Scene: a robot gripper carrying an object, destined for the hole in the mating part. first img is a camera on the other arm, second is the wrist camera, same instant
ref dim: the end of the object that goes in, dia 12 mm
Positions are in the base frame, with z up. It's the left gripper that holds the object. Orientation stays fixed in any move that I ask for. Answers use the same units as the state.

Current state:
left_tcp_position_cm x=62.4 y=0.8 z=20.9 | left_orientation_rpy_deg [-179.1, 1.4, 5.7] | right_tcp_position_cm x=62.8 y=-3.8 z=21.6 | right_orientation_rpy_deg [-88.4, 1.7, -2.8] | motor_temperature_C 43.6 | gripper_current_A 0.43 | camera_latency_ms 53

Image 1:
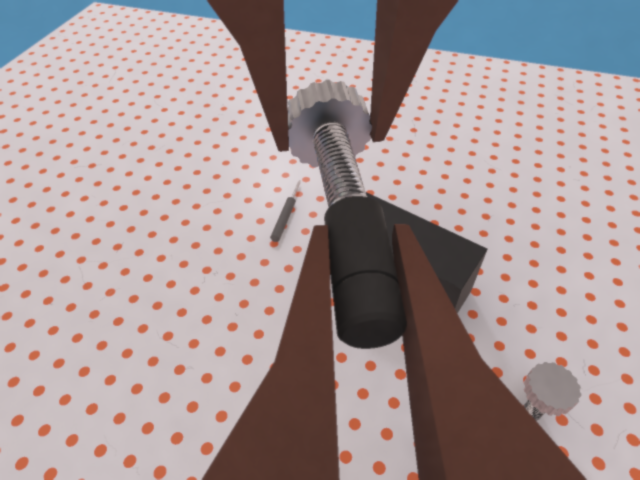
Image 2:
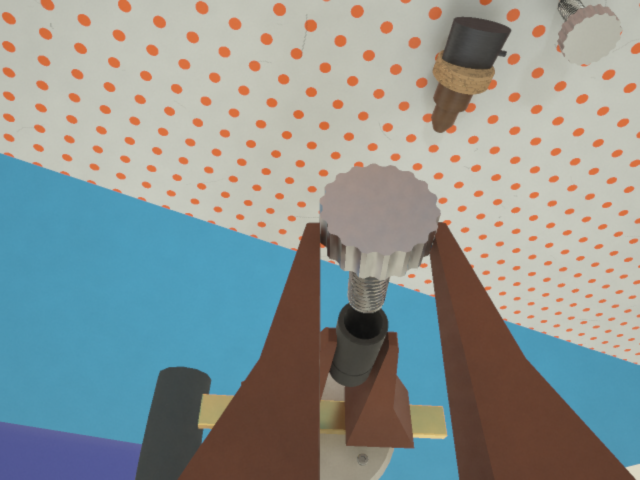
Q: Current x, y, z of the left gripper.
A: x=62.4 y=0.8 z=20.9
